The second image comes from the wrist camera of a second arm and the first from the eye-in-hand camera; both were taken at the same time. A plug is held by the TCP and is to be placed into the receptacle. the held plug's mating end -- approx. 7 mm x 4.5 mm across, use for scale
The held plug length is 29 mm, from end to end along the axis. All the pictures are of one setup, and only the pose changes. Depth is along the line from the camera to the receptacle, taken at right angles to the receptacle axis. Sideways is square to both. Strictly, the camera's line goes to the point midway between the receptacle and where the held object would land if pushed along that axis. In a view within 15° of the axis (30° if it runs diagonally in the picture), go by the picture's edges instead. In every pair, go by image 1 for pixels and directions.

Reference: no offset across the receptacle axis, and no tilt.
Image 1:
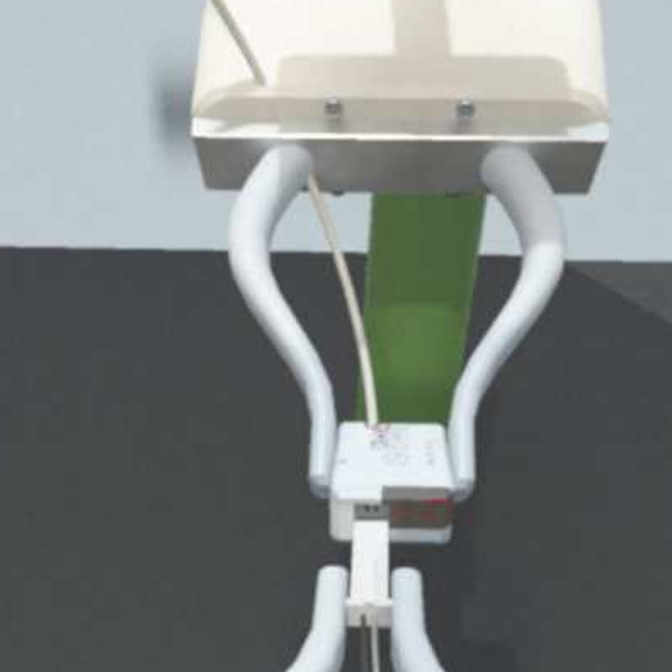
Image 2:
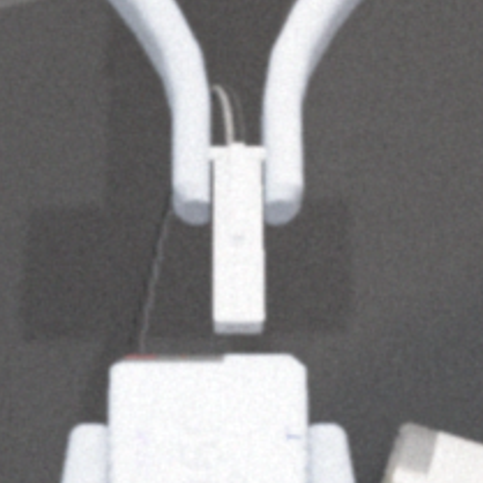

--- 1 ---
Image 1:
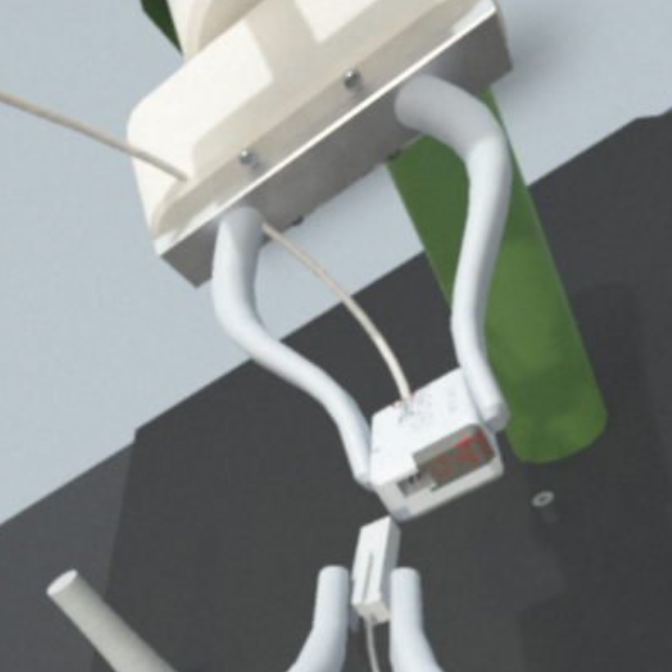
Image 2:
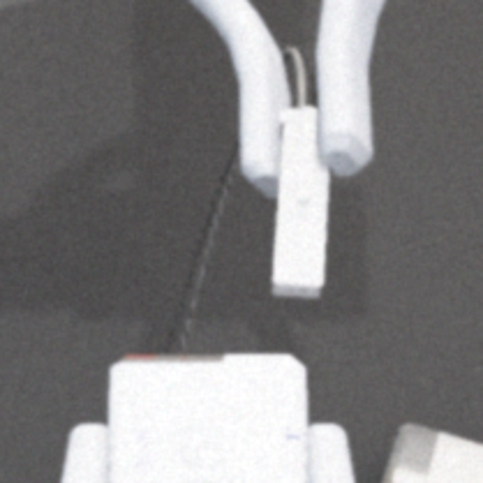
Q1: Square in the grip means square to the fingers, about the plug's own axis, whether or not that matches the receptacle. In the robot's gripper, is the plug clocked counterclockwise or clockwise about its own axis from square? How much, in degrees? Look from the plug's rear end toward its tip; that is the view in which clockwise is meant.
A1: Counterclockwise, 31 degrees
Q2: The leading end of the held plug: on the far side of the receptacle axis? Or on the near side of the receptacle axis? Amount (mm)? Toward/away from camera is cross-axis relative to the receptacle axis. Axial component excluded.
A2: Far side, 4 mm
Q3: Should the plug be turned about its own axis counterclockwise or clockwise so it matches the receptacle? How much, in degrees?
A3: Counterclockwise, 1 degree
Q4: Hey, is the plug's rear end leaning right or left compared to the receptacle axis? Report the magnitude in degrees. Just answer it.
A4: Left, 5 degrees
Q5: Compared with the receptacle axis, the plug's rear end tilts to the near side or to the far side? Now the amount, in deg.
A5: 0 degrees
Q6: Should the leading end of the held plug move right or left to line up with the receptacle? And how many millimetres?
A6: Right, 8 mm

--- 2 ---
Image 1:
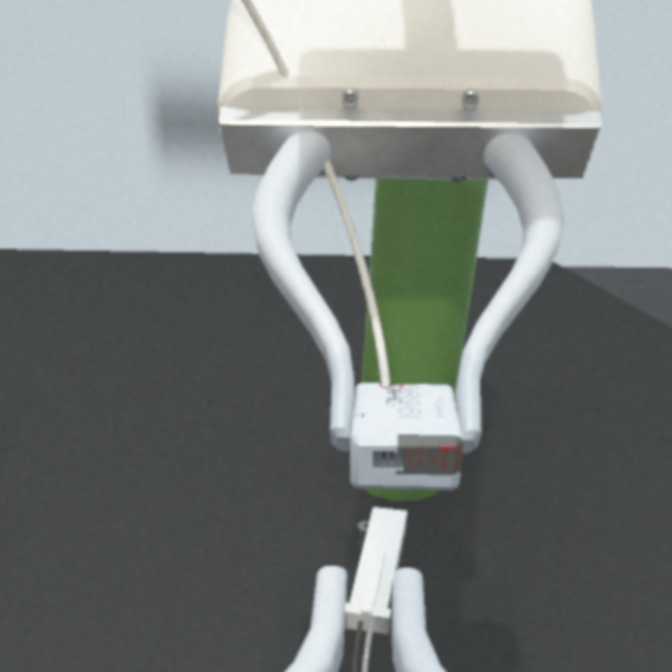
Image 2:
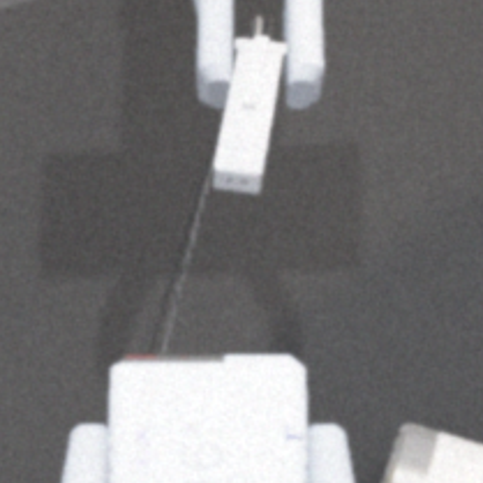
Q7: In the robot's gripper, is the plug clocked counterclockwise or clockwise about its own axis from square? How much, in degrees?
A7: Counterclockwise, 1 degree
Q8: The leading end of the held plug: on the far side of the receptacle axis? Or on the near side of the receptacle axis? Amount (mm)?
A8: Near side, 2 mm
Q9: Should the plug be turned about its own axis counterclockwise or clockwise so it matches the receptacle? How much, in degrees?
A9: 0 degrees
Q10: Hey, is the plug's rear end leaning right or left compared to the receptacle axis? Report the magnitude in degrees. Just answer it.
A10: Left, 9 degrees
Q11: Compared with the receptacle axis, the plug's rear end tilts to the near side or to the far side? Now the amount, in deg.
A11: Far side, 12 degrees
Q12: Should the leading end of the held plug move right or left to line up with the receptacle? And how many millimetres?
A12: 0 mm

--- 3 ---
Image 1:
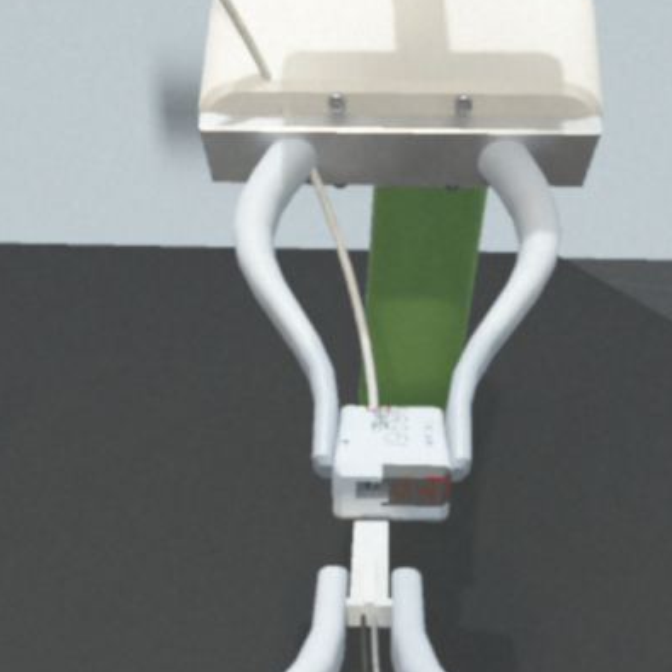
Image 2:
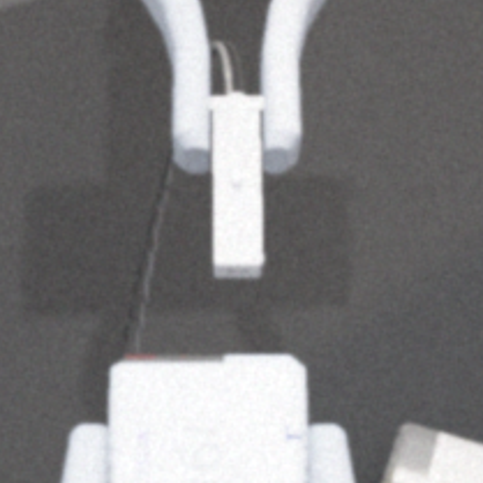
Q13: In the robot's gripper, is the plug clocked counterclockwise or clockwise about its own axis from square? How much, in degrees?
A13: 0 degrees
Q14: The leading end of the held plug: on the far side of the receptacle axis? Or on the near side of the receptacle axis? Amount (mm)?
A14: 0 mm
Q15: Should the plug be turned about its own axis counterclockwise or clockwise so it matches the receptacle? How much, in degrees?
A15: 0 degrees
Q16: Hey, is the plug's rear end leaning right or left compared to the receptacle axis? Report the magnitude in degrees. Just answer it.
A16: 0 degrees
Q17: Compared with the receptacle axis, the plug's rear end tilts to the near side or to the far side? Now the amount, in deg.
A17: 0 degrees
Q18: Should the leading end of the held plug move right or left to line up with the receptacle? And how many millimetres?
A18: 0 mm

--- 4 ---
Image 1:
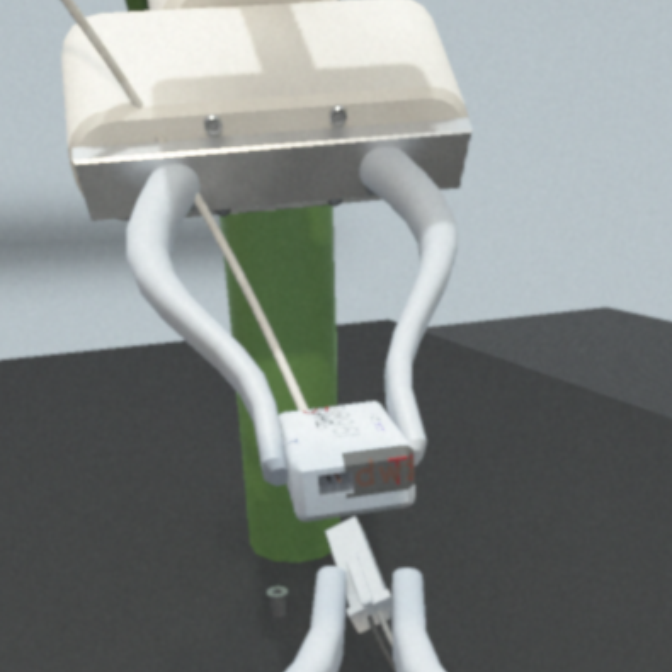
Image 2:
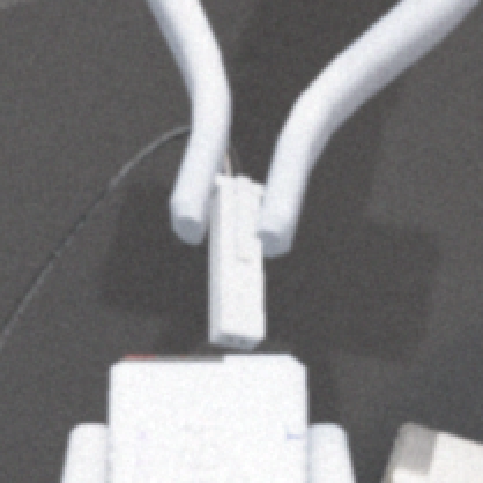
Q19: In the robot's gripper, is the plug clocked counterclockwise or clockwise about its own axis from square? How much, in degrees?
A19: Counterclockwise, 24 degrees
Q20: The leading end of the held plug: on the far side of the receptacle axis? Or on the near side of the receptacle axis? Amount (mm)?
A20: Far side, 7 mm
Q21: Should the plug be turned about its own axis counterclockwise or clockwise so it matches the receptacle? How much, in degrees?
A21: Clockwise, 21 degrees
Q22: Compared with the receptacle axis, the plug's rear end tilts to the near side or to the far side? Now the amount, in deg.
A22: Far side, 6 degrees
